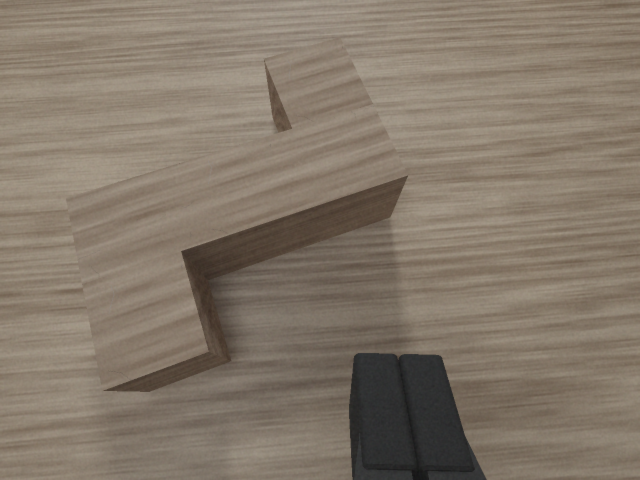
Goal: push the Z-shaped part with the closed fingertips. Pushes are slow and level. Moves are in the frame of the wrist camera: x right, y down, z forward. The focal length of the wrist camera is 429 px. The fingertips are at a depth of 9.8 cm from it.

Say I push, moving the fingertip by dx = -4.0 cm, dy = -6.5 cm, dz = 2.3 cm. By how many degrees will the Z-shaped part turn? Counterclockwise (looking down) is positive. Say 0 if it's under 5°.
32

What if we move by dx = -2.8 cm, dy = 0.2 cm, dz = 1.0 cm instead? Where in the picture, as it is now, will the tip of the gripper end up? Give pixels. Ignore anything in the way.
(273, 377)

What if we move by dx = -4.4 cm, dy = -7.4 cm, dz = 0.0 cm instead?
(202, 60)
